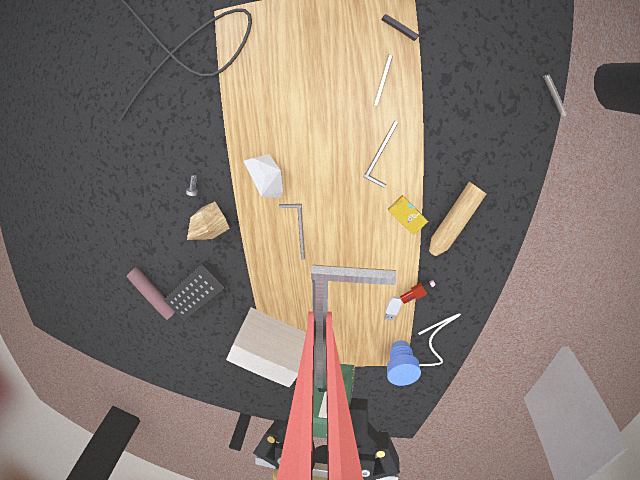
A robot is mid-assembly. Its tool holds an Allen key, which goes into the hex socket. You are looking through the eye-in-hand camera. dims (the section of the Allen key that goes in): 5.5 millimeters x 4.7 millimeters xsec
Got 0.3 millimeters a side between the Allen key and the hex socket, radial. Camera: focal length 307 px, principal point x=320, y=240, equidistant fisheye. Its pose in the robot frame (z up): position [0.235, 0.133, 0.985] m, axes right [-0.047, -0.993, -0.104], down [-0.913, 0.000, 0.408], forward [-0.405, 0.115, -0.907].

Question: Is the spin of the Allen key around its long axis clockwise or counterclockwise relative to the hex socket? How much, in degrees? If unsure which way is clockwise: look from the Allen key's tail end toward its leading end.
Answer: Unclear from this view: somewhere between 8.0° clockwise and 24.0° counterclockwise. I'd look again from closer, or from another side.

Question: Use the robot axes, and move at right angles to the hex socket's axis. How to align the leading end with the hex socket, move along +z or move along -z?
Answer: -z

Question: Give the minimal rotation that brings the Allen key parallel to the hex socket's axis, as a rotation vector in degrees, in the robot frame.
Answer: [0, 11, 4]

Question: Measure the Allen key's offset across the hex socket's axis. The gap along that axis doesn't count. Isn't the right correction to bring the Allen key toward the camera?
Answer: No

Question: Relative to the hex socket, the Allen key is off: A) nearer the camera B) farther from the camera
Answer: A

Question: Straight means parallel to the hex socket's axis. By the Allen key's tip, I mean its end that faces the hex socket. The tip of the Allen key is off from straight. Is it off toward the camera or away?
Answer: away

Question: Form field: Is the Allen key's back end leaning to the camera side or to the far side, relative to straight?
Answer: The back end leans 11.1° to the camera side.

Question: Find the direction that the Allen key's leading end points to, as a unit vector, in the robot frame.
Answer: [-0.99, 0.06, -0.14]

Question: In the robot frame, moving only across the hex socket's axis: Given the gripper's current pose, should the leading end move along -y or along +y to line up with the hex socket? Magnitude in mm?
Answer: 0.4 mm -y

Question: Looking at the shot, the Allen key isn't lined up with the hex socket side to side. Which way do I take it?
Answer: Right

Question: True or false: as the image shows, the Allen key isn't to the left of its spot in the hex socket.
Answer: False

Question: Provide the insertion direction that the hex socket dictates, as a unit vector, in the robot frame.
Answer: [-1.00, 0.00, 0.04]
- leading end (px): x=320, y=384
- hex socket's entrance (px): x=322, y=388
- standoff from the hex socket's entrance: 10.8 mm
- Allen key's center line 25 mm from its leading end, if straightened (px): x=317, y=348
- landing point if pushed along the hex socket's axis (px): x=320, y=397
